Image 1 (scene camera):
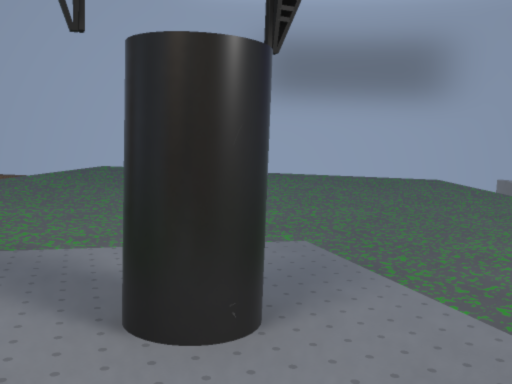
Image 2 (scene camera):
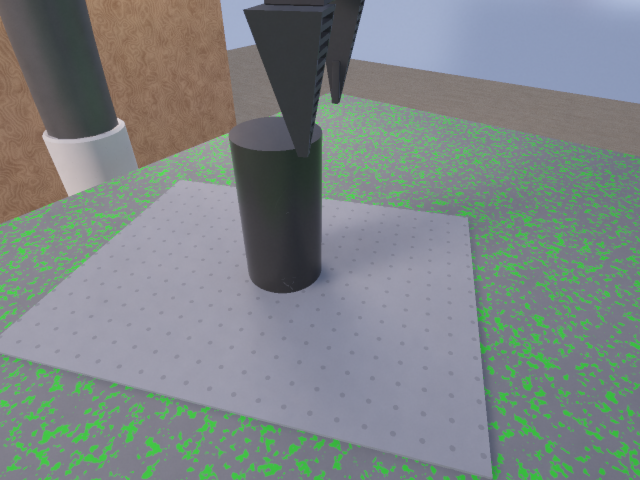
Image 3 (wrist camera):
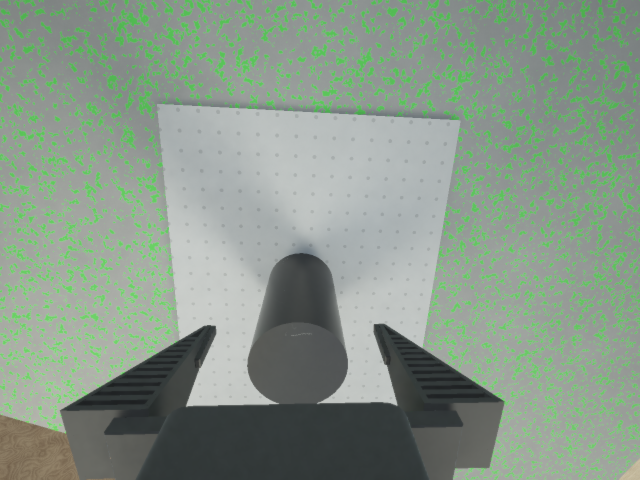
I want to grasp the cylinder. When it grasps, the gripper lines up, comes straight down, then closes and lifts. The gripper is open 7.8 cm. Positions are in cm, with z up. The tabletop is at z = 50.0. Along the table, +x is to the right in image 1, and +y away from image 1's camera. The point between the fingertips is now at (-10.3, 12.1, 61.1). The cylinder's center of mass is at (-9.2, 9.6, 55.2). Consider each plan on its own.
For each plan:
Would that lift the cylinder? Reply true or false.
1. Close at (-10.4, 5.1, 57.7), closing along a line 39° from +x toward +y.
false
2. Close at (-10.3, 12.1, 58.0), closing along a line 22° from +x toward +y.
false
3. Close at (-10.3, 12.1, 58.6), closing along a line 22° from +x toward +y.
false
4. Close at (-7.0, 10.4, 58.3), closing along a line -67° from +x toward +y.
false
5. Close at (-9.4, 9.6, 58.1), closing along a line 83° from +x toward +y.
true
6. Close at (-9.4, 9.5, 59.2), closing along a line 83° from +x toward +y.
true
